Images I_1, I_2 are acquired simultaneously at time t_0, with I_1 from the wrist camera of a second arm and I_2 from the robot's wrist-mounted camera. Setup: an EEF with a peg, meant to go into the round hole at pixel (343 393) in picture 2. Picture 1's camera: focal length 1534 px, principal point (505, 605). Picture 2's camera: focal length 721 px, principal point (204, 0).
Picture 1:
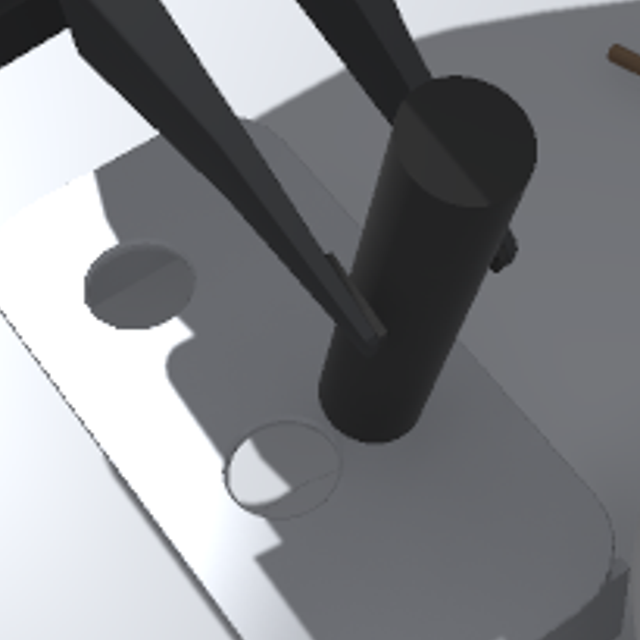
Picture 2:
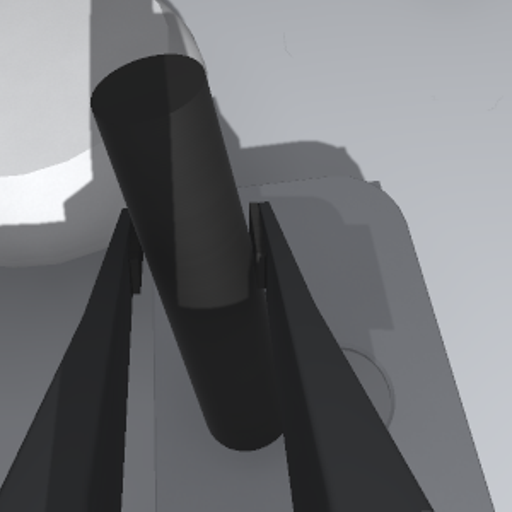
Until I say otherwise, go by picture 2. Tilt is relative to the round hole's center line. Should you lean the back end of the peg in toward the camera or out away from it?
toward
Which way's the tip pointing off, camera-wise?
Toward the camera.
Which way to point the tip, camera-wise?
Away from the camera.
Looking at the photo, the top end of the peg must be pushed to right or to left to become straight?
right
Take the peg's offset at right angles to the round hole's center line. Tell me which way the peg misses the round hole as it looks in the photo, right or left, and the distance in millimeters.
Left, 20.8 millimeters
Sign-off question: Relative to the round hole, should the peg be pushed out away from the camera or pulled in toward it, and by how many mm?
Out away from the camera, 3.0 mm
